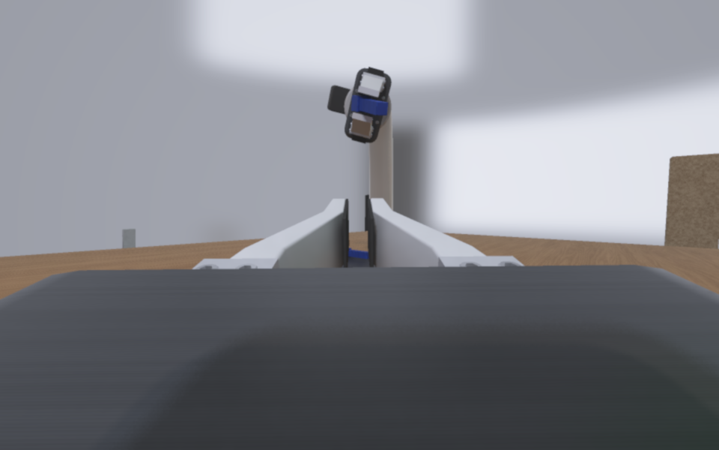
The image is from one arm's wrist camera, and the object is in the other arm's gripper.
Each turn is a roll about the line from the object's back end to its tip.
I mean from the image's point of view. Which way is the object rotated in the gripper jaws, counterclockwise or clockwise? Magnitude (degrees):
11° counterclockwise
